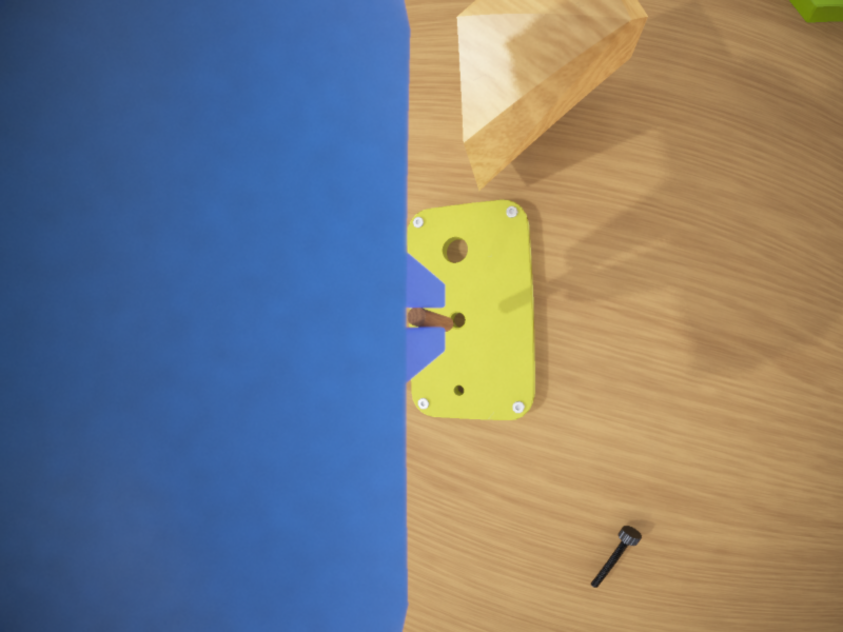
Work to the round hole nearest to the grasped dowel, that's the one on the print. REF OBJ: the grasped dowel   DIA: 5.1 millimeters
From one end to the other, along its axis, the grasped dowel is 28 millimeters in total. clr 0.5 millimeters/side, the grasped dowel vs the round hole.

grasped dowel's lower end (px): (445, 324)
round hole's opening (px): (457, 320)
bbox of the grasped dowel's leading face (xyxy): [438, 316, 453, 331]
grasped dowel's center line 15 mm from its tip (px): (431, 320)
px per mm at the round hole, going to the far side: 2.5
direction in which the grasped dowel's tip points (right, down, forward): [0.33, 0.09, 0.94]
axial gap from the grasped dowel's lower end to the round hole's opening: 19.4 mm
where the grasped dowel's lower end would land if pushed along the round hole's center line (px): (462, 323)
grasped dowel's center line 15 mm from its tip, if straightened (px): (429, 324)
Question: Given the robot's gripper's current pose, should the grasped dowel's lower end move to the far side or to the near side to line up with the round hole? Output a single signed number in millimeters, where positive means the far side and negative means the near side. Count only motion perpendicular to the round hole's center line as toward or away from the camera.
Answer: 2.0
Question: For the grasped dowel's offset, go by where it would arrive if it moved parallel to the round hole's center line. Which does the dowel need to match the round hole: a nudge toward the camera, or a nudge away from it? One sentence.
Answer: It needs a nudge away from the camera.
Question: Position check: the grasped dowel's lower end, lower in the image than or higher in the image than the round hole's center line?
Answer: lower
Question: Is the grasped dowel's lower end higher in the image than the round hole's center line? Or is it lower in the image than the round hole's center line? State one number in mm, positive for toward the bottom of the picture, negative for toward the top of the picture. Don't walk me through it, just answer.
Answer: 1.3
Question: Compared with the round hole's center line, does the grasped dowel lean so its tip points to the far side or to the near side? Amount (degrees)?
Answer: 3 degrees to the far side
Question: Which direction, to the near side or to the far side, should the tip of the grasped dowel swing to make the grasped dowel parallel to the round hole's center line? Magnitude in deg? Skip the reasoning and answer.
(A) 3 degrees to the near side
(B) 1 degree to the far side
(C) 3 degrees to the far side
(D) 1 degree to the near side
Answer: A
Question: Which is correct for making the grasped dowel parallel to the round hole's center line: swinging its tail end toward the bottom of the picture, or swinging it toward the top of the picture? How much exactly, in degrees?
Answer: 5 degrees down
